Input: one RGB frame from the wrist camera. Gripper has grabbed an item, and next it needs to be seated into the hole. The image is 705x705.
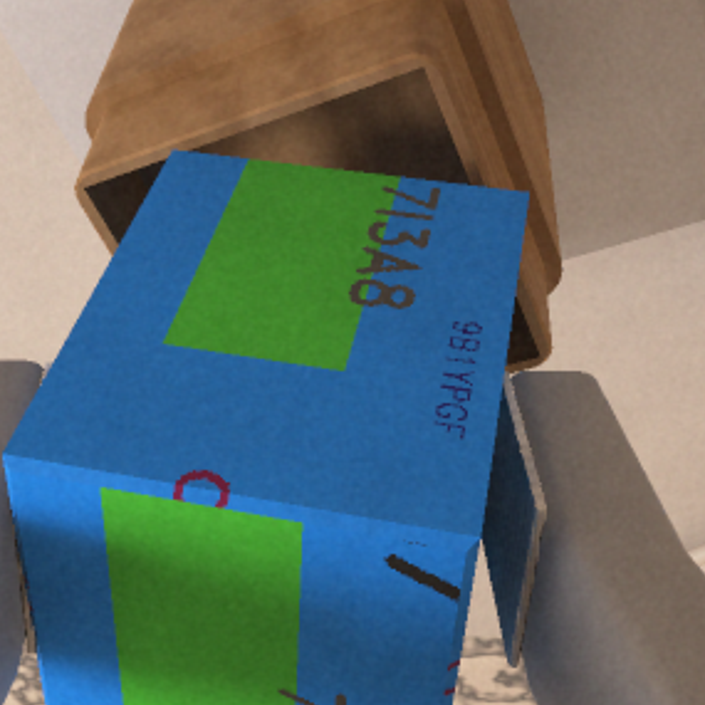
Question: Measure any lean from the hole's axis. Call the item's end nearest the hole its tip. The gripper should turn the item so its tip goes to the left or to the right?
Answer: So the tip goes to the left.
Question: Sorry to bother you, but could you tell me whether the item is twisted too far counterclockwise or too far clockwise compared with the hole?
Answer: Clockwise
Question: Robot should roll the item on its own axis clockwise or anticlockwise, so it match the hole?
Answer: anticlockwise
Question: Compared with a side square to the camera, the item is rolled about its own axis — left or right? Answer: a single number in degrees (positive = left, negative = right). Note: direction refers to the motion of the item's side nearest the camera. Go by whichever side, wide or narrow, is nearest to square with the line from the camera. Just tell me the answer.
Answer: 11
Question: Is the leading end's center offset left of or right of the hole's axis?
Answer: right
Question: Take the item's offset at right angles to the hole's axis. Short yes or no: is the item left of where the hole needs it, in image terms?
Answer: No
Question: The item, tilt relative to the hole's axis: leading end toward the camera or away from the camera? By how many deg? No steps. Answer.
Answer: 0 degrees
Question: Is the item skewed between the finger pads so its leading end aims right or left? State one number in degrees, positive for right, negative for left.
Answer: 13
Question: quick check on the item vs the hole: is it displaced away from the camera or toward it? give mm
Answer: away from the camera, 1.8 mm
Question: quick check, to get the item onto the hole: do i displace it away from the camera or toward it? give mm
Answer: toward the camera, 1.8 mm
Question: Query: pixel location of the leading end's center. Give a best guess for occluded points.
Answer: [339, 309]
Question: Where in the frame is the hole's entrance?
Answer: [317, 274]
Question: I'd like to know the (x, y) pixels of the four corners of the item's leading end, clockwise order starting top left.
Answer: [182, 153], [520, 194], [480, 449], [192, 403]
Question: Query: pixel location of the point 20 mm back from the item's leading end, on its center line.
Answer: [301, 432]
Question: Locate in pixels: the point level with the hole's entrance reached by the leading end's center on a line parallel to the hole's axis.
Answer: [341, 290]
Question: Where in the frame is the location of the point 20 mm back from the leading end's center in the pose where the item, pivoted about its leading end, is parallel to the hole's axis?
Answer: [326, 436]
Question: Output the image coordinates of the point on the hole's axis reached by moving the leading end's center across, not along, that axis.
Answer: [314, 293]
